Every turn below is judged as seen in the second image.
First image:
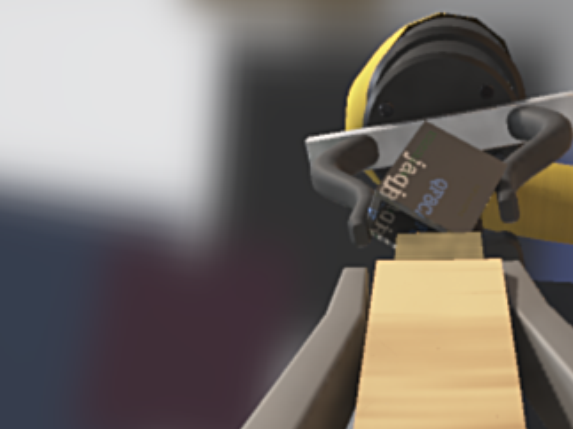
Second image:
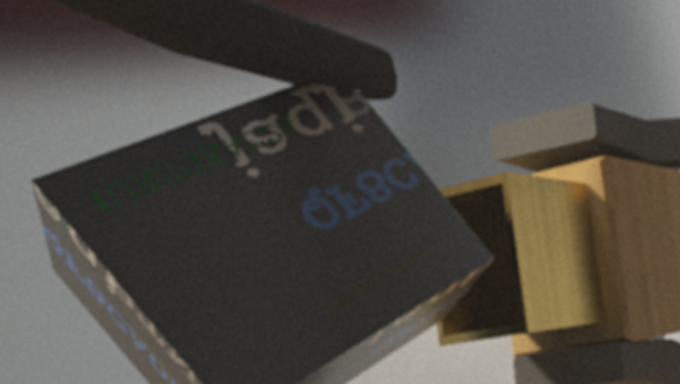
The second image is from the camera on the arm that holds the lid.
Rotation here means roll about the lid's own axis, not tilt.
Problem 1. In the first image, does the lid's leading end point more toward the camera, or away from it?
Toward

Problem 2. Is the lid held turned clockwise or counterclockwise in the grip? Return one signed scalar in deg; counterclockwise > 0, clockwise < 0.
26
